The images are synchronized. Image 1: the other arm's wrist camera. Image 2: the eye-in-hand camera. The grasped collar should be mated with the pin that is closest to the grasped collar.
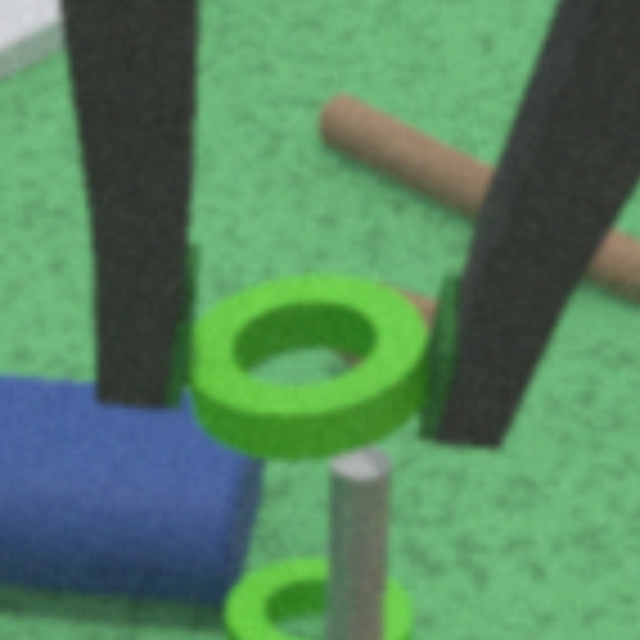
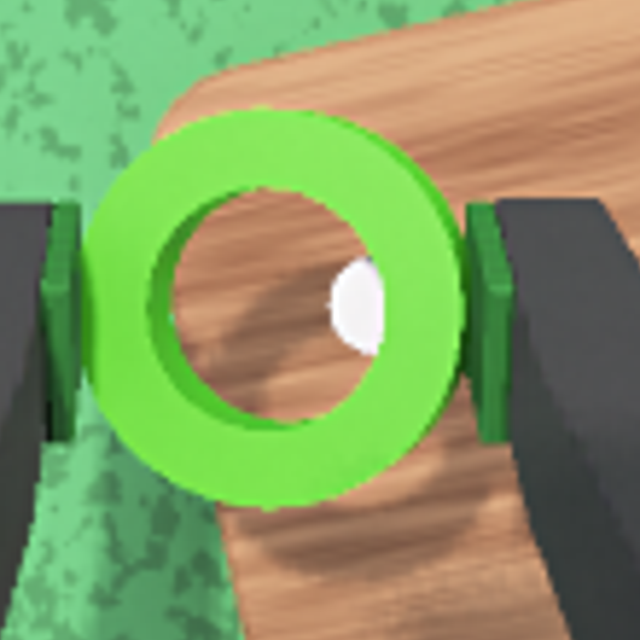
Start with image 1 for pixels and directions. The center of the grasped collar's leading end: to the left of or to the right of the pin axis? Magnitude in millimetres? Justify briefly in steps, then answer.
Leading end at (310, 391), pin at (361, 461)
Gap along the axis ≈ 7.8 mm
Pushed straight on, it lands at (308, 460)
Its miss has a component of 52.4 px to the left
Scale that way ≈ 10.28 px/mm
Offset = 52.4 / 10.28 = 5.1 mm
So: left, 5.1 mm
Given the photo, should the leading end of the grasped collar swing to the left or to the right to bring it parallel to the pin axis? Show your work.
Leading end at (310, 391)
10 mm back along its center line: (299, 303)
If it were straight, that would be at (312, 299)
The difference has a component of 13.2 px to the left
At about 10.68 px/mm, that's 13.2 / 10.68 = 1.2 mm
Its rear end leans asin(1.2 / 10) = 7° that way, so its leading end points to the right
So: left
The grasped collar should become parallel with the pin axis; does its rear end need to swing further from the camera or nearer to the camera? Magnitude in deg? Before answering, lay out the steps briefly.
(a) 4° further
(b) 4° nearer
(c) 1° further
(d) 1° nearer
If it were straight, the grasped collar would be seen about 59° from end-on
It's seen about 55° from end-on
Its rear end leans 59 - 55 = 4° nearer to the camera, so its leading end points further from the camera
So: a
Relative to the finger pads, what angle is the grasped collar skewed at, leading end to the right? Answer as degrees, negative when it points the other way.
+14
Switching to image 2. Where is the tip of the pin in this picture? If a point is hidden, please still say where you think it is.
(378, 304)
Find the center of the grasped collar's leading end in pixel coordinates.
(285, 303)
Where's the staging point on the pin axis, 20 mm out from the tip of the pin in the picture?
(357, 299)
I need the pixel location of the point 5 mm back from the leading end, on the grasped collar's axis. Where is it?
(266, 308)
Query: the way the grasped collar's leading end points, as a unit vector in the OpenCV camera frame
[0.22, -0.09, 0.97]
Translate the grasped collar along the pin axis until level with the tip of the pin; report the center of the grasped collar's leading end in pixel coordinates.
(296, 305)
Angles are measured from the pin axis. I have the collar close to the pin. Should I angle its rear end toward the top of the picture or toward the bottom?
Top
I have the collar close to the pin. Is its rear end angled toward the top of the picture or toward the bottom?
Bottom
